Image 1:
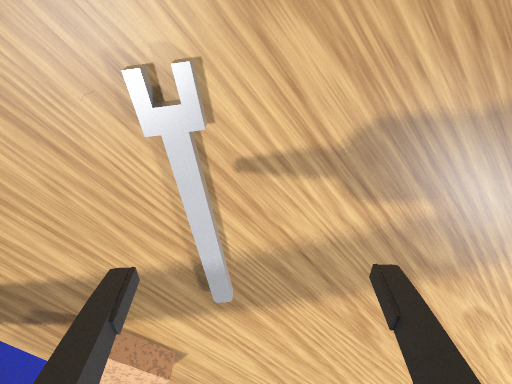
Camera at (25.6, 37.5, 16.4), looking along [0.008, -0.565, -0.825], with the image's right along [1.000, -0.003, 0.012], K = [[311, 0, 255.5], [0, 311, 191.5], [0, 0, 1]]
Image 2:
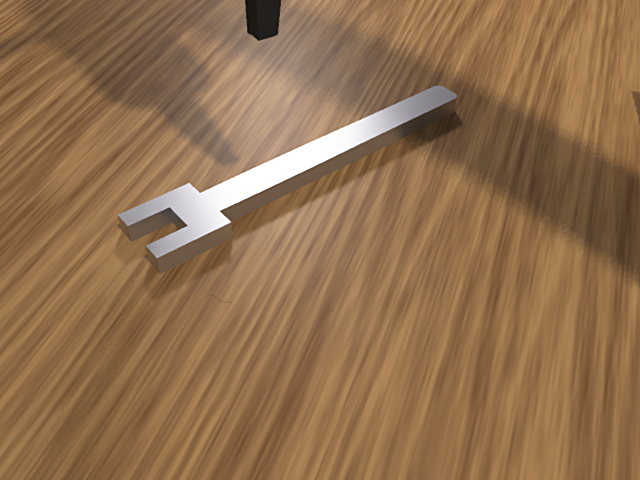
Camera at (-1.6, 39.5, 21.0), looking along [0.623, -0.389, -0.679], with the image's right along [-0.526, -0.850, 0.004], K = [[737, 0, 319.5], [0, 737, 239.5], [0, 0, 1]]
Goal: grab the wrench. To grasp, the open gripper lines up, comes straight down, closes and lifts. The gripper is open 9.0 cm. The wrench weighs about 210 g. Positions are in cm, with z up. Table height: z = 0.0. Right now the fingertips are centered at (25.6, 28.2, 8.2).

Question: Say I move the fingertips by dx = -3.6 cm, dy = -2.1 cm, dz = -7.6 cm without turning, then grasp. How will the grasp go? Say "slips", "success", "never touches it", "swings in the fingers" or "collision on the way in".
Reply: success

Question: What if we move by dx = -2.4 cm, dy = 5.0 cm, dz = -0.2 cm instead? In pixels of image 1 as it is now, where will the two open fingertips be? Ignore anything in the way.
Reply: (23, 155) and (324, 152)
